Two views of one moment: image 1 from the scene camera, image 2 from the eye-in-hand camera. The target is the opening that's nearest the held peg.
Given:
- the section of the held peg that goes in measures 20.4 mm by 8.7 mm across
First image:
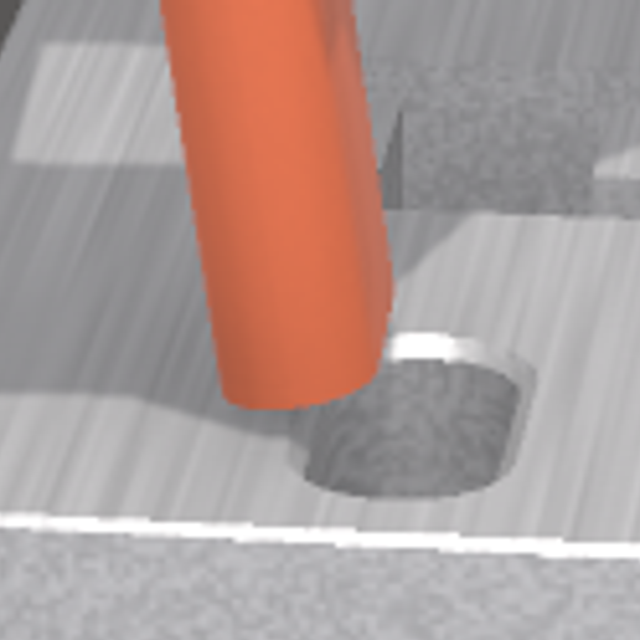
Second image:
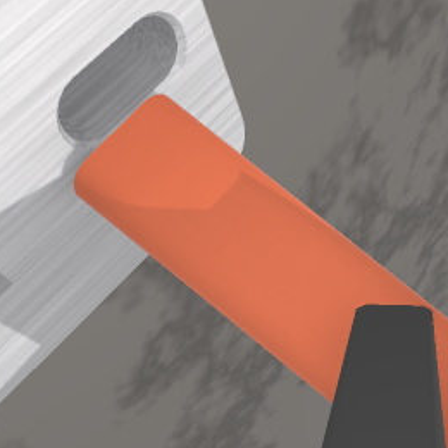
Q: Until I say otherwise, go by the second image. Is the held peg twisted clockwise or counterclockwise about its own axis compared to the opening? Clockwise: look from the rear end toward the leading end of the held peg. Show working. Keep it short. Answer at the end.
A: Across its leading end, its midline runs from (77, 194) to (170, 101)
Matched to the opening, that would run from (76, 193) to (171, 103)
So it's rolled about 2° counterclockwise
So: Counterclockwise
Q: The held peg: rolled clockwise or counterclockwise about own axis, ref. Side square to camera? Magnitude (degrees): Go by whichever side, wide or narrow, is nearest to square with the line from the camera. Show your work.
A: Across its leading end, its midline runs from (77, 194) to (170, 101)
Square to the camera, that would run from (84, 200) to (165, 93)
So it's rolled about 13° clockwise
So: Clockwise, 13°
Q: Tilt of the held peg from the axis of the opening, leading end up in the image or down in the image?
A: Up
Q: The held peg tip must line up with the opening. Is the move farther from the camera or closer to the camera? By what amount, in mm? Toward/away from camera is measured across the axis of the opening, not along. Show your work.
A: The second image: leading end at (124, 147), opening at (125, 83)
The first image: leading end at (308, 339), opening at (413, 416)
Let g be the gap along the axis, d the offset away from the second image's camera, and s the offset downward in the second image
s ≈ 7.6 mm
In the second image it looks 4.1 mm out along the axis: 0.73 g + 0.69 d - 0.03 s = 4.1
In the first image it looks -5.9 mm across the axis (right is positive): -0.97 d - 0.23 s = -5.9
Solving: g = 1.9 mm, d = 4.3 mm
So: Closer, 4.3 mm
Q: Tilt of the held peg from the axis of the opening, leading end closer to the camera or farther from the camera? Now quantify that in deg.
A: Closer, 9°
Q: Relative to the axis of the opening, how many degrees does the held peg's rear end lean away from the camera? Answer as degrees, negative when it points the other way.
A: 9
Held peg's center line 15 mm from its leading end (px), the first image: (269, 85)
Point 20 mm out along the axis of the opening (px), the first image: (422, 70)
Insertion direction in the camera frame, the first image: [0.04, 0.86, 0.50]
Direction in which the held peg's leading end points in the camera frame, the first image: [0.20, 0.86, 0.47]
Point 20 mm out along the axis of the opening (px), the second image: (226, 154)
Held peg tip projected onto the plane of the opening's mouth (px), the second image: (116, 140)
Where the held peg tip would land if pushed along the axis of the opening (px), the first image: (308, 371)
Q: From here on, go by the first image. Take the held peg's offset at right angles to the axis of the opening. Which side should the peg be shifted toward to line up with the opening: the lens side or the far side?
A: the lens side
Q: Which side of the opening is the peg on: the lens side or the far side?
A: the far side
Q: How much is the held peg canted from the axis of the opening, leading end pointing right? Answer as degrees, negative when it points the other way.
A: 9
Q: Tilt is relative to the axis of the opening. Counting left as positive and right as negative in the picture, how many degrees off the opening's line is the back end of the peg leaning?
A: 9°
